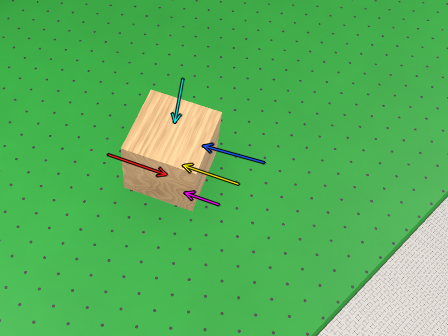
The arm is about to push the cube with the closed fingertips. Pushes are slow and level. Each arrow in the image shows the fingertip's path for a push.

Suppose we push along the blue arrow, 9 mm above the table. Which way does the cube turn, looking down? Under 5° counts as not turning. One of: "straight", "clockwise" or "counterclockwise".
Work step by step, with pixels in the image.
The push goes from (264, 162) to (203, 145).
In the image, it goes mostly left.
The center of mass is at (171, 150). Projected to the push's height, it's at (171, 164).
The push's line passes above the center of mass.
Pushing left, above the center of mass, turns it counterclockwise.
Answer: counterclockwise
